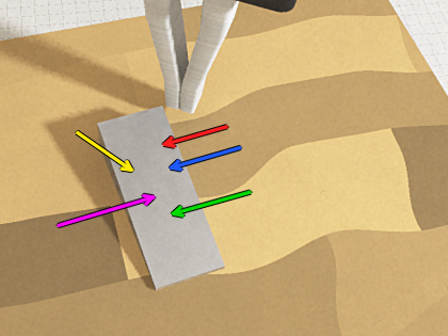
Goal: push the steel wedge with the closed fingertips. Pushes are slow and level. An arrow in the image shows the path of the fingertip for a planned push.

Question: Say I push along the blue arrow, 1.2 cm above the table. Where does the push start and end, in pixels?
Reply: From (239, 147) to (171, 167)

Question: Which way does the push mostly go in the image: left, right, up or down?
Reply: left

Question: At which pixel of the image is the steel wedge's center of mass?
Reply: (151, 178)

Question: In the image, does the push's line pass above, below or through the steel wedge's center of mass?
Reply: Through it

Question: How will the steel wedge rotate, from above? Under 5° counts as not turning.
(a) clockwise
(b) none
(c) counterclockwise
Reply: b
